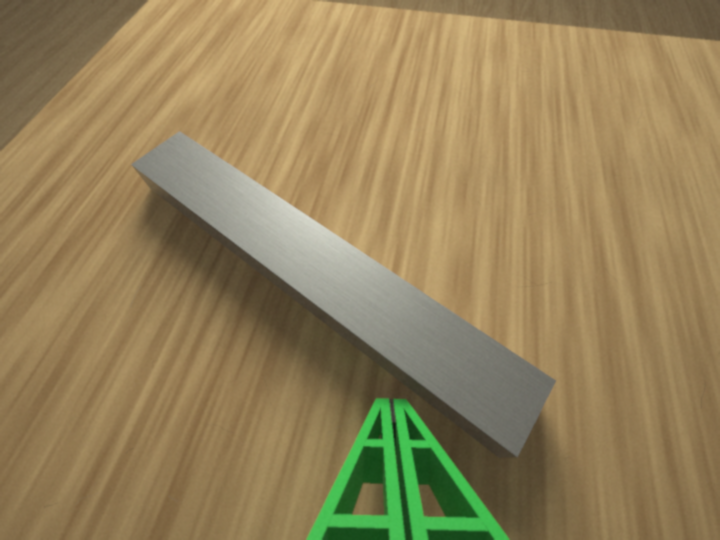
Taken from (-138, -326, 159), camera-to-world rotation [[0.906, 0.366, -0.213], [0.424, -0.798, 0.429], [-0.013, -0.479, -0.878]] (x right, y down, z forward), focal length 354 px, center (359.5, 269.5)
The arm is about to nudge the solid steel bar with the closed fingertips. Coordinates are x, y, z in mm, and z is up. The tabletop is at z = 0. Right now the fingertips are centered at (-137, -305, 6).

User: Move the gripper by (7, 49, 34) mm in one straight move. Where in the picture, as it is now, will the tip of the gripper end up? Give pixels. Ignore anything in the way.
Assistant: (463, 281)

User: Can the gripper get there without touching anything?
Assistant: No

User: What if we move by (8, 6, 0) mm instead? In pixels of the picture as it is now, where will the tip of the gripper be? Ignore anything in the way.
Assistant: (414, 405)

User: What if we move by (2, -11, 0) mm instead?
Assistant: (384, 441)

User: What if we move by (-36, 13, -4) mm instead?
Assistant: (327, 349)

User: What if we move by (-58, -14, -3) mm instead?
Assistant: (252, 382)
